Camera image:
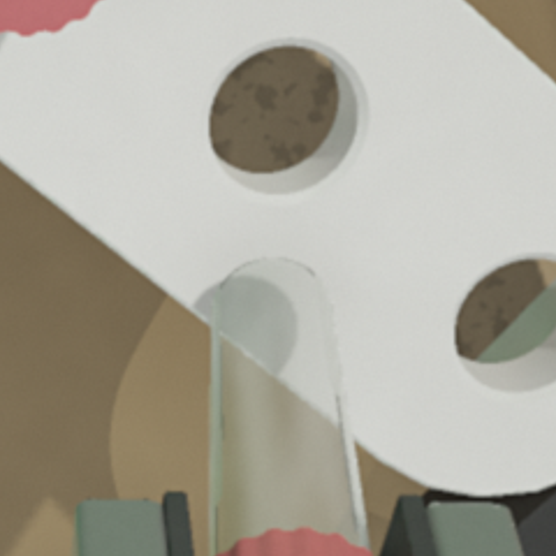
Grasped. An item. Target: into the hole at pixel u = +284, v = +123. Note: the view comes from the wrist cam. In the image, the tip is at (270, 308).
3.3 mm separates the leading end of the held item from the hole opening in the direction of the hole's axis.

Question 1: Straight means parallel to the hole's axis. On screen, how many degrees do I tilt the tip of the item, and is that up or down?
6.1°, down
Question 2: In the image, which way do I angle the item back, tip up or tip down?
Tip down
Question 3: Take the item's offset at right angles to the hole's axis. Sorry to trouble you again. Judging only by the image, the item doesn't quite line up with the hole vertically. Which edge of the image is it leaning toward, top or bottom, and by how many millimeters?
Bottom, 14.5 mm
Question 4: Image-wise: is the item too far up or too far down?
Too far down
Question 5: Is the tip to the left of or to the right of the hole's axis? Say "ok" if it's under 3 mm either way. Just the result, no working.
ok
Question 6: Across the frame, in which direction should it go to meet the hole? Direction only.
right
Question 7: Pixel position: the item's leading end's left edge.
(216, 305)
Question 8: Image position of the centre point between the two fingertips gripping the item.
(278, 545)
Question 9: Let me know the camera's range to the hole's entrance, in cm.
13.3 cm
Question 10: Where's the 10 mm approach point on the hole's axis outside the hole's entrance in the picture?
(309, 151)
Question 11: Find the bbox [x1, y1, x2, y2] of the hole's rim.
[209, 46, 359, 197]
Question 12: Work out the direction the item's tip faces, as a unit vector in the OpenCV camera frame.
[0.13, -0.49, 0.86]
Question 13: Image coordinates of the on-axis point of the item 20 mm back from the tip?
(279, 424)
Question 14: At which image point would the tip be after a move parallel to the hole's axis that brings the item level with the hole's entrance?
(263, 295)
